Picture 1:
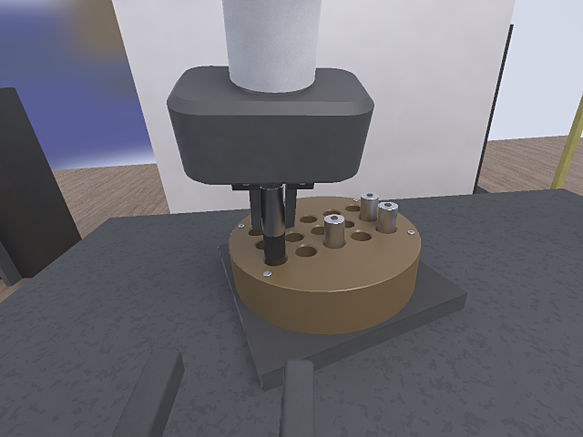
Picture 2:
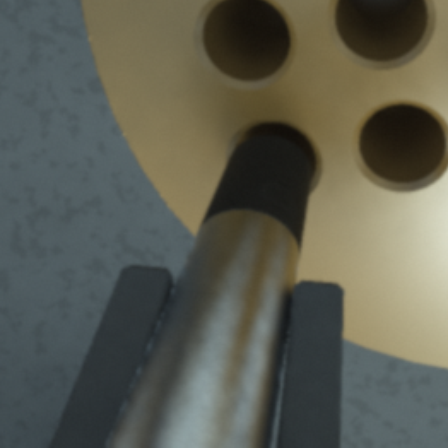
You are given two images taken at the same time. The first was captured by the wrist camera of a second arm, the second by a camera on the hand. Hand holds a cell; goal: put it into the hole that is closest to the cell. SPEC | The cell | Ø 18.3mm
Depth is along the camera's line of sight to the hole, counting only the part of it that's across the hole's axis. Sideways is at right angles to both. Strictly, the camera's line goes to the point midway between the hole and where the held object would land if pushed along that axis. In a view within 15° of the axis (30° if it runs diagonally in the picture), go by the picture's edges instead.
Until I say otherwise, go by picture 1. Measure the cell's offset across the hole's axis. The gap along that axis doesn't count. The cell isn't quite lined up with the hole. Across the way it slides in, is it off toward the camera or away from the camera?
away
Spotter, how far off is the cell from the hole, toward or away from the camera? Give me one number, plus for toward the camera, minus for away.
-0.9 mm
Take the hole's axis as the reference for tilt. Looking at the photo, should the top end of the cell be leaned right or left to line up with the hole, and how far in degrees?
Left, 2°
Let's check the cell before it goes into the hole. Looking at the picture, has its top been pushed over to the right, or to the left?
Right
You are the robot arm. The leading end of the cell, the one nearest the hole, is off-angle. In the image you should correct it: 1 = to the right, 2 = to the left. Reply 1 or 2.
1
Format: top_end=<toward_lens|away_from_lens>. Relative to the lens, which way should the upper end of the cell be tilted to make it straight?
top_end=away_from_lens
